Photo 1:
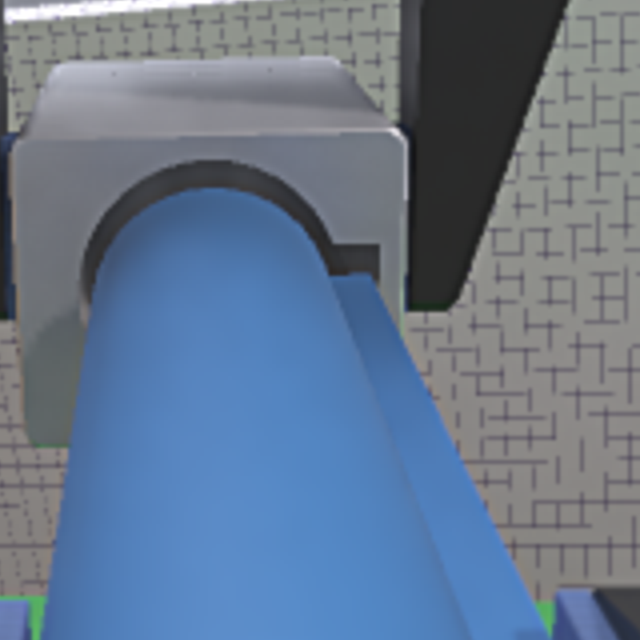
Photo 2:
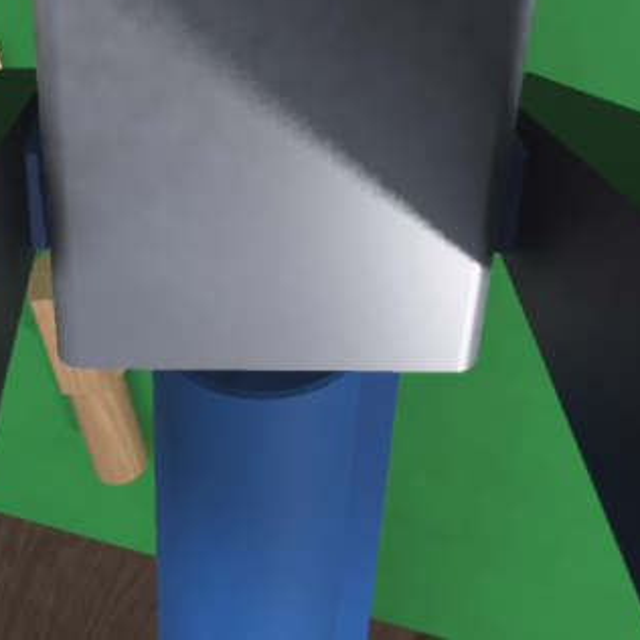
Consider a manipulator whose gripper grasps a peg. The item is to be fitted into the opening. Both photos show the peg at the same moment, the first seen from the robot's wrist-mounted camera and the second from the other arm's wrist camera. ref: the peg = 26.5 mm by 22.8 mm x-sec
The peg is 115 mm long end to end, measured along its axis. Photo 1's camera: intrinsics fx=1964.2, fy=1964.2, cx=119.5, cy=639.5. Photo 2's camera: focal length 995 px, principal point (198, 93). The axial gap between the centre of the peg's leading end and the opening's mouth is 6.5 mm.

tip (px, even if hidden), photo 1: (211, 307)
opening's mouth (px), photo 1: (209, 293)
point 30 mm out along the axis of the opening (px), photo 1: (217, 367)
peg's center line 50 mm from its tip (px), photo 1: (227, 457)
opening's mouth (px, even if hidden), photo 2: (259, 269)
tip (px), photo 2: (257, 319)
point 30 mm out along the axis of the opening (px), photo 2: (251, 477)
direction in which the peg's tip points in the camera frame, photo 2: [0.00, -0.90, -0.44]
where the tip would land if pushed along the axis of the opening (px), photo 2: (259, 269)
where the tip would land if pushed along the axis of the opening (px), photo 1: (209, 293)
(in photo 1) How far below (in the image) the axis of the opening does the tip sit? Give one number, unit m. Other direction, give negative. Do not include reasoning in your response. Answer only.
0.0000
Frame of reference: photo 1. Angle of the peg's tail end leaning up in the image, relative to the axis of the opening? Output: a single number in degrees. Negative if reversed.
0
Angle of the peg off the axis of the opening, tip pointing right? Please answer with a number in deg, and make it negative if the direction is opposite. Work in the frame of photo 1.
0
